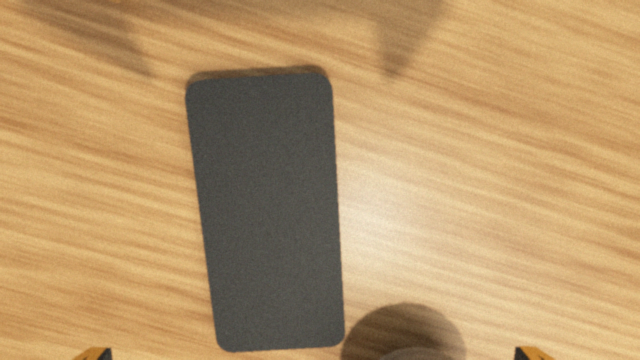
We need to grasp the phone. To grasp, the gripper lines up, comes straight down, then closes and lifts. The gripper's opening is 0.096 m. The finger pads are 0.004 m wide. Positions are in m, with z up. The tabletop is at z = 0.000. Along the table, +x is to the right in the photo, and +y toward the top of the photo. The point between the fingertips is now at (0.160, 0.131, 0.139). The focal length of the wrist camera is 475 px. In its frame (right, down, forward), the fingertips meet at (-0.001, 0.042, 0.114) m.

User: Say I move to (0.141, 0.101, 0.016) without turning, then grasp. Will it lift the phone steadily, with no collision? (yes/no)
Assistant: no

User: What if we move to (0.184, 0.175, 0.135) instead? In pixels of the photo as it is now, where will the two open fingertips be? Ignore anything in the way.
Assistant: (204, 171) and (633, 172)

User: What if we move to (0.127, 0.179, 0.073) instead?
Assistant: (78, 117) and (357, 118)

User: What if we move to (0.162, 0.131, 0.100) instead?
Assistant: (166, 280) and (469, 280)
